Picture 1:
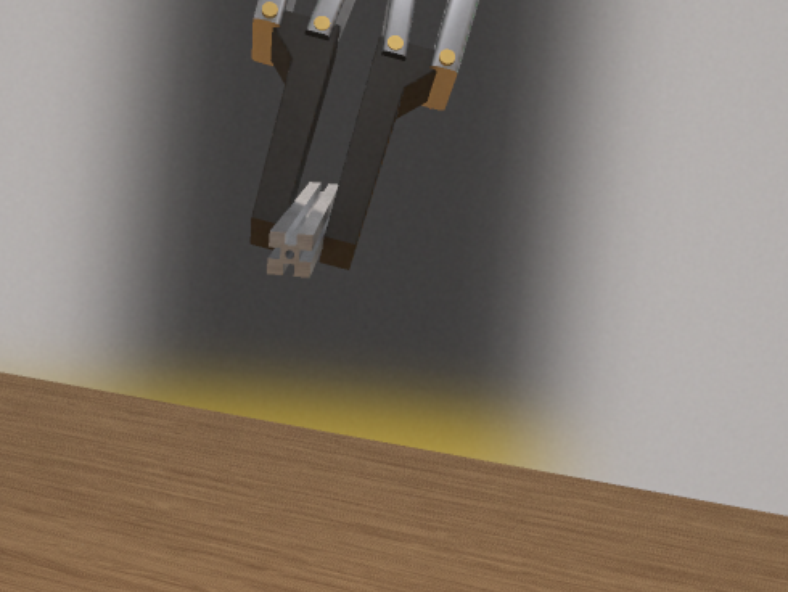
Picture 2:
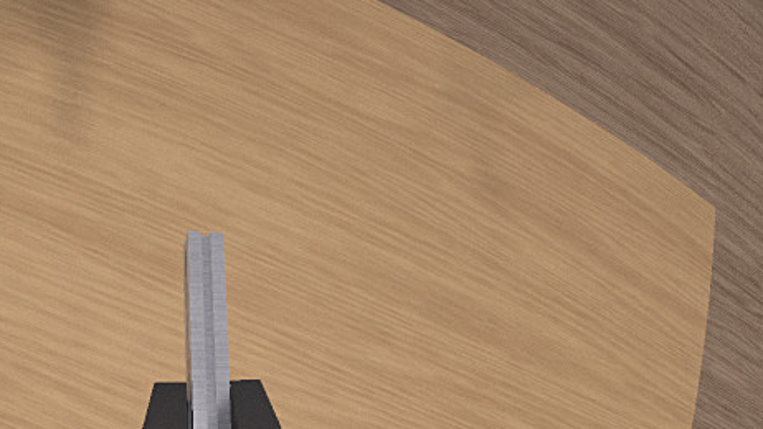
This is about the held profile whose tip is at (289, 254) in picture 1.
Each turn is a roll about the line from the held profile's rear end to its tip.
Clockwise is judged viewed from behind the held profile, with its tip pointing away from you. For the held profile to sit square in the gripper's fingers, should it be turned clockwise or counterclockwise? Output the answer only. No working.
counterclockwise
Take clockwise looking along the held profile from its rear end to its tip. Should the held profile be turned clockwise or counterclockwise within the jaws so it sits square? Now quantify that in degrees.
10° counterclockwise
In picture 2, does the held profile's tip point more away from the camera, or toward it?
away
